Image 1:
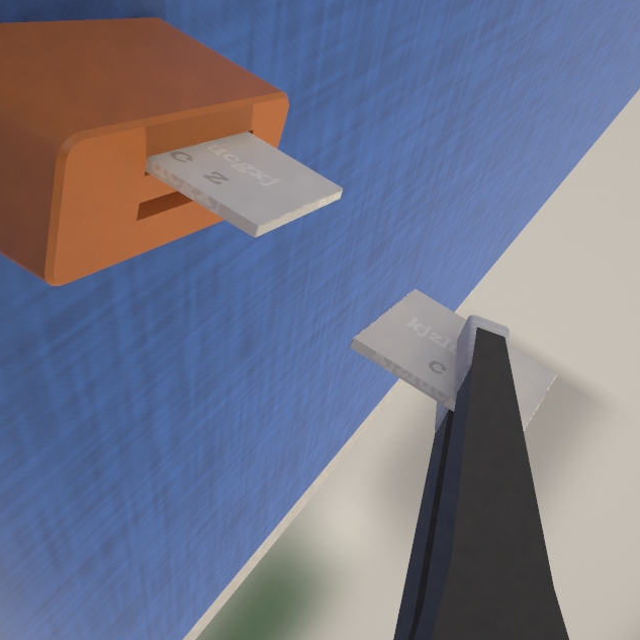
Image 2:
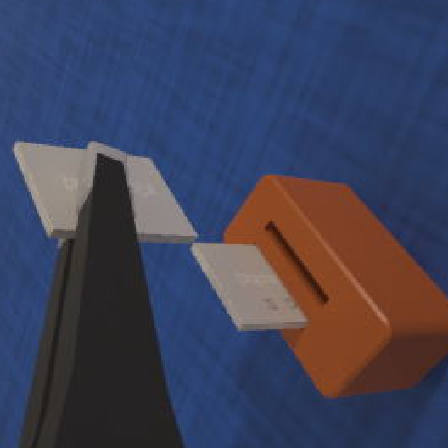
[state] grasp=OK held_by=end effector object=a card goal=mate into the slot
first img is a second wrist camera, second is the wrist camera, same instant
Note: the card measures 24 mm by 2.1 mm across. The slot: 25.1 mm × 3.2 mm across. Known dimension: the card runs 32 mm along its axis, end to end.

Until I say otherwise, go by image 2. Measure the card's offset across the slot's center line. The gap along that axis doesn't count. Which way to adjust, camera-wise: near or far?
Near.
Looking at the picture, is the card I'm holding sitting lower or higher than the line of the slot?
higher
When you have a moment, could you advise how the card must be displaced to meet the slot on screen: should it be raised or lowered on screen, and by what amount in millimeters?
Lowered, 12 mm
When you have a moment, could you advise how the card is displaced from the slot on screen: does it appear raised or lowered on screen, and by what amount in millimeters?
Raised, 12 mm
